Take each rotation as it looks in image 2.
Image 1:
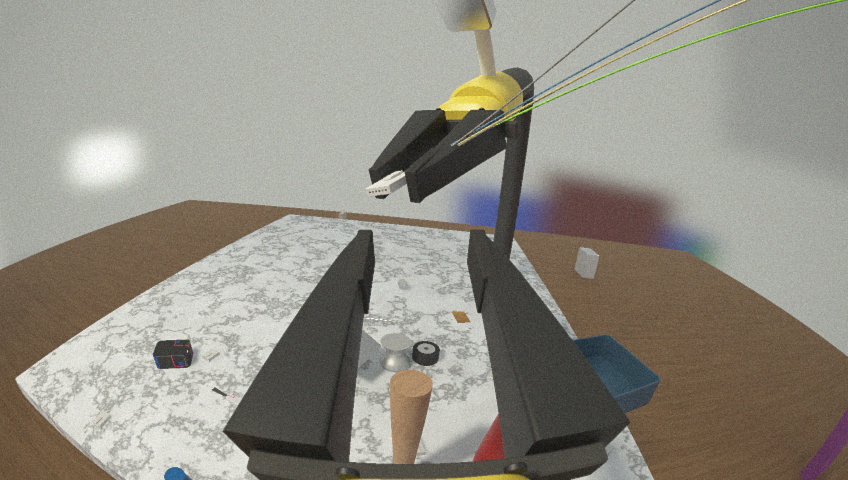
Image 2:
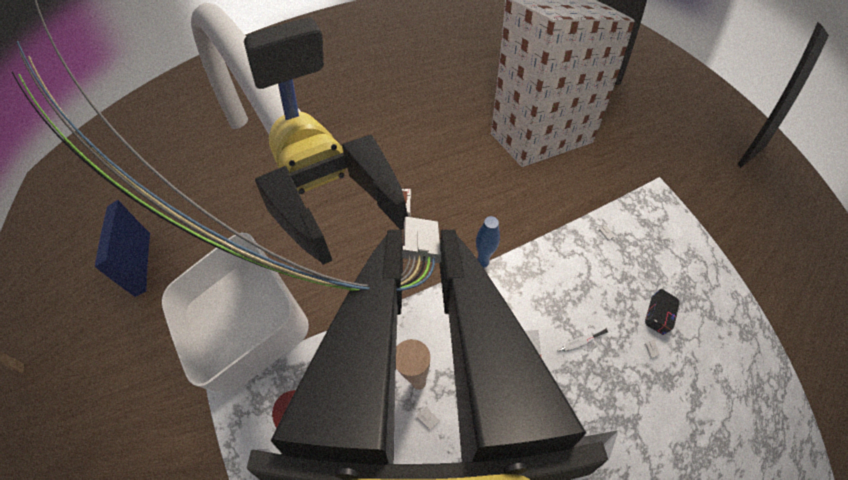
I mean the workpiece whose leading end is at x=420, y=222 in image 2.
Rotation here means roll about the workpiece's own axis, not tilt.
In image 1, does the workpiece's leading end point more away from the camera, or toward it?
toward
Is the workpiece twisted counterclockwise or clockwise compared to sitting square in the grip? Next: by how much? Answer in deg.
12° clockwise
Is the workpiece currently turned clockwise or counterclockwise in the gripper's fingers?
clockwise
